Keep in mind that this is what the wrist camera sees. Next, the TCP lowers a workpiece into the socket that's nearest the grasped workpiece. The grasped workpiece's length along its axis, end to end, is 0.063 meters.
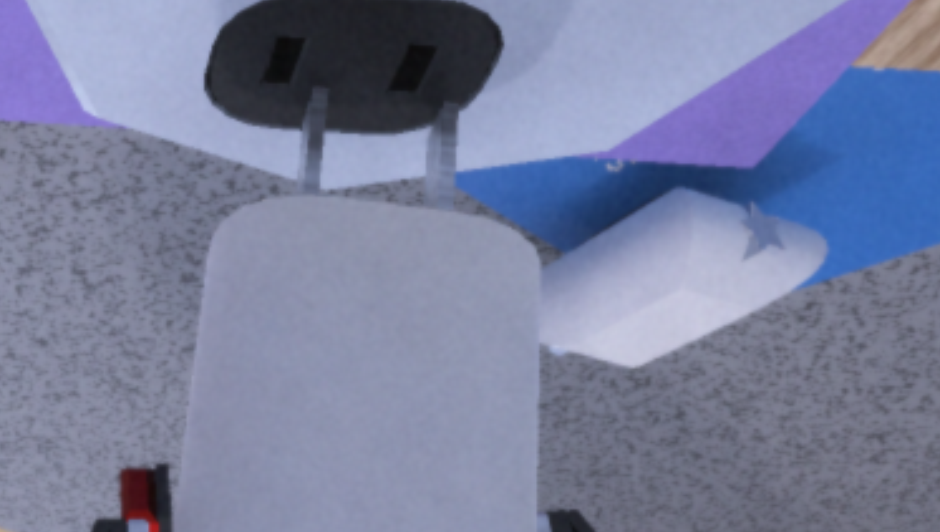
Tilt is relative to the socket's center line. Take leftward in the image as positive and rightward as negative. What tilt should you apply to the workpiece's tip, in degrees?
6°
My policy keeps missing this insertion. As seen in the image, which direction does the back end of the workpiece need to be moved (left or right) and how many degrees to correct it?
Right, 6 degrees
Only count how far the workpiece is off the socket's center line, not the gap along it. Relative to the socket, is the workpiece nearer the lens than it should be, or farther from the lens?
Farther
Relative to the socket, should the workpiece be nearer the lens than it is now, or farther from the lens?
Nearer
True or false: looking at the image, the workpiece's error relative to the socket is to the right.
True
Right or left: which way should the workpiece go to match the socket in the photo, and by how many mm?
Left, 2.7 mm
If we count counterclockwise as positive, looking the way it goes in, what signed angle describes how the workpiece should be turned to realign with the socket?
-3°
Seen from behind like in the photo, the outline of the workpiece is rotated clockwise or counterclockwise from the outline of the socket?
counterclockwise
